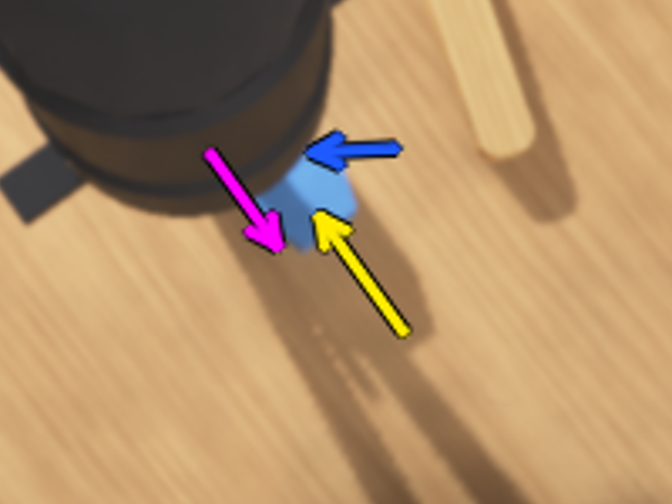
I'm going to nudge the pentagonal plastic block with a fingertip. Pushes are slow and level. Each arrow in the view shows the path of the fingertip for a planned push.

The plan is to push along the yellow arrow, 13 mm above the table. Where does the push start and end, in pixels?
From (403, 332) to (319, 217)

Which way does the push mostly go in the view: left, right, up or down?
up

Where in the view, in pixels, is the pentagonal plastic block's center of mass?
(303, 196)

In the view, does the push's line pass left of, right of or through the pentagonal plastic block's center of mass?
Through it

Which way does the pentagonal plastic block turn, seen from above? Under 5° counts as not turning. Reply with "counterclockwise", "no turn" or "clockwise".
no turn
